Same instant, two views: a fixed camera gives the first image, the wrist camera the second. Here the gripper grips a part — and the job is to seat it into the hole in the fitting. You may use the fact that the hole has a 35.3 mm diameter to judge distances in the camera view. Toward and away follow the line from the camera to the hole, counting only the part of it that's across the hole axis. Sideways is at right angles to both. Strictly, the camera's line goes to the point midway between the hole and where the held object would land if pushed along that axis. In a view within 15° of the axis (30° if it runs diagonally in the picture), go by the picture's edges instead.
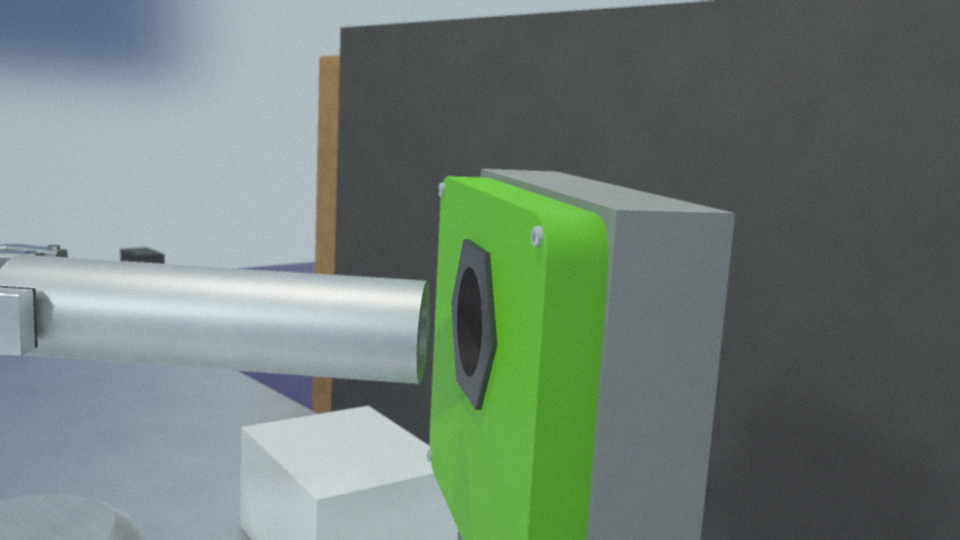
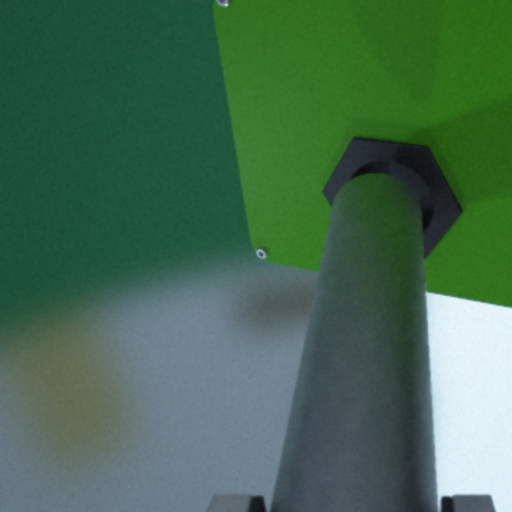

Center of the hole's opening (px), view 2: (389, 202)
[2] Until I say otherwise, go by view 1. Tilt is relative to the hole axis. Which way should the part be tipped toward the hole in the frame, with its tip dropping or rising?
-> rising
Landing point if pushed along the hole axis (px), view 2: (389, 195)
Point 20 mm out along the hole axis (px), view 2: (372, 228)
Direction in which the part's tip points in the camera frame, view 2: [0.00, -0.53, 0.85]
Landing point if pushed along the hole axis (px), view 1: (468, 331)
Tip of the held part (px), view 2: (376, 213)
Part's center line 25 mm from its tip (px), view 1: (345, 326)
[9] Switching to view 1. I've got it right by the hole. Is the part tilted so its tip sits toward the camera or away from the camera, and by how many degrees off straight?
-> Tip toward the camera, 17°
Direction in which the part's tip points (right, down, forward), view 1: [1.00, 0.06, -0.06]
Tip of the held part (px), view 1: (423, 332)
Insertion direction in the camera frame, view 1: [0.97, 0.01, 0.23]
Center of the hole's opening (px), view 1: (468, 321)
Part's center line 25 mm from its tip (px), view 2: (373, 252)
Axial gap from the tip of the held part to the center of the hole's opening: 1.5 cm
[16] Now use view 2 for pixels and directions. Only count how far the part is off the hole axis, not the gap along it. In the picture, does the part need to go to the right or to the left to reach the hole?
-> It needs to go to the right.
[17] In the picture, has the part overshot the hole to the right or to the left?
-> It has overshot to the left.
